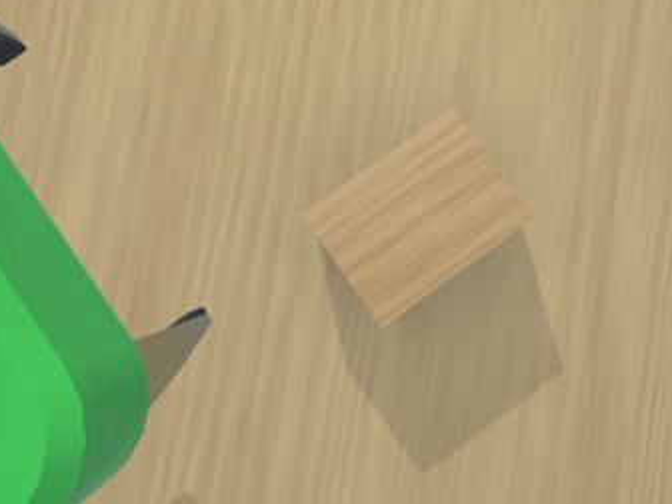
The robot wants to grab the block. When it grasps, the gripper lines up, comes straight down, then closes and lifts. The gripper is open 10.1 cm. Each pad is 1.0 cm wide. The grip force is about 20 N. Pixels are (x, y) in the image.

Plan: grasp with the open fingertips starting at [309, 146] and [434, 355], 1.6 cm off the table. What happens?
It's held firmly, and lifts cleanly.
